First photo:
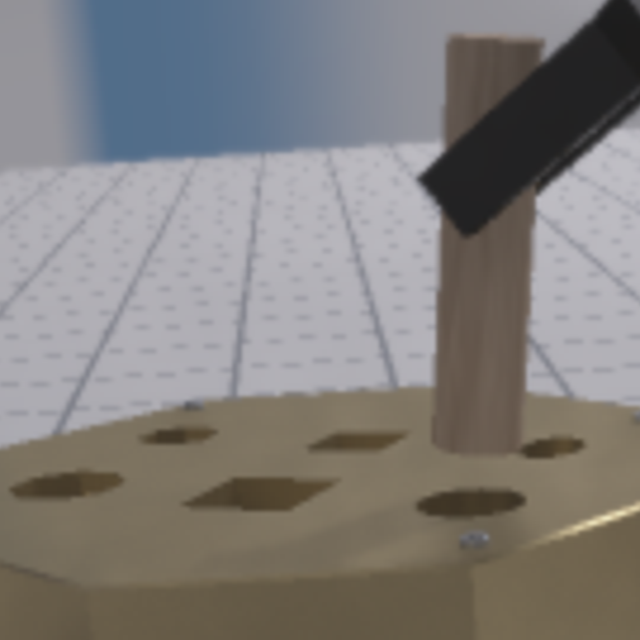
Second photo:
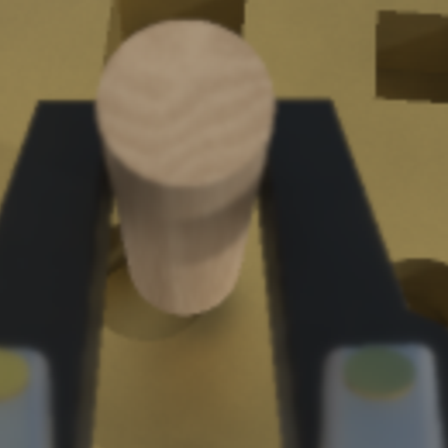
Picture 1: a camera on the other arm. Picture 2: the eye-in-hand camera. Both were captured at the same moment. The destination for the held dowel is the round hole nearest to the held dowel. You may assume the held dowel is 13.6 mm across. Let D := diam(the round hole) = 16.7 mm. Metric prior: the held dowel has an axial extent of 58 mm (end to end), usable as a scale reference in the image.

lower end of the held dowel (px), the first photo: (477, 444)
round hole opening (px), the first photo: (470, 502)
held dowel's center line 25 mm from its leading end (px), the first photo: (484, 275)
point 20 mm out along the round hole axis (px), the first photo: (462, 367)
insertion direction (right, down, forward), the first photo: [0.06, 0.96, 0.28]
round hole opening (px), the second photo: (147, 277)
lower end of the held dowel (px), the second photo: (184, 259)
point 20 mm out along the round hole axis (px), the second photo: (141, 224)
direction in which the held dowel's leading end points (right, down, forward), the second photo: [0.00, 0.44, 0.90]
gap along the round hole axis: 8 mm
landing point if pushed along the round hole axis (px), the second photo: (184, 278)
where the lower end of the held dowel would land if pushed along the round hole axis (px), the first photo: (480, 494)
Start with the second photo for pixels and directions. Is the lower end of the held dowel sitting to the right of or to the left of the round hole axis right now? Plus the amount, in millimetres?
5 mm right
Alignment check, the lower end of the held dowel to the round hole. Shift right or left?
left
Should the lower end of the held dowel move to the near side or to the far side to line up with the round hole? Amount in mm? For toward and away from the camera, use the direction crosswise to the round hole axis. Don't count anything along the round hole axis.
0 mm
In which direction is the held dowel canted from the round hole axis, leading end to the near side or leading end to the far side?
far side
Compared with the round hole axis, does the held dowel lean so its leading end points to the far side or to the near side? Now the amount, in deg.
6.3° to the far side
